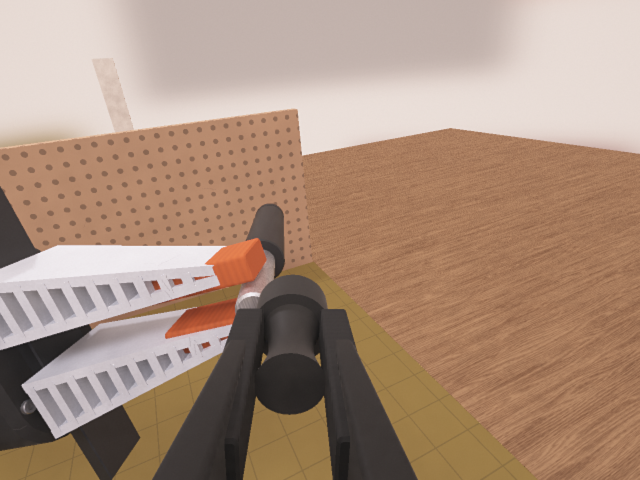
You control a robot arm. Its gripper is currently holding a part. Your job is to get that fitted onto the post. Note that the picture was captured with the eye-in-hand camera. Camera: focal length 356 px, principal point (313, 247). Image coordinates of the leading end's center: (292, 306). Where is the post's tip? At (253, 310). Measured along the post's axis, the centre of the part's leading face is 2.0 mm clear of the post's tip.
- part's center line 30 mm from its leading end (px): (290, 373)
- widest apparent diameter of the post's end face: 32 px
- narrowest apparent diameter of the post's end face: 29 px
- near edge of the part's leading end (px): (294, 274)
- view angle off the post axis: 25.9°
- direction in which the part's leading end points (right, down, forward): [-0.04, -0.30, 0.95]
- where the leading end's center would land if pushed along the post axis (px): (292, 303)

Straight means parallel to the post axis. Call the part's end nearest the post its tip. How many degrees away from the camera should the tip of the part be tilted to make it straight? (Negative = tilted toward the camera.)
1.8°

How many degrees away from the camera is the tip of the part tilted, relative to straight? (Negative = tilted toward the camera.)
-1.8°

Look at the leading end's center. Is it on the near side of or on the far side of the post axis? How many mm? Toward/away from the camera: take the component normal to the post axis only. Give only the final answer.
near side, 2.8 mm

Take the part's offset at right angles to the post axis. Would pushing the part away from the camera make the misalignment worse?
No
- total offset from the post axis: 11.4 mm
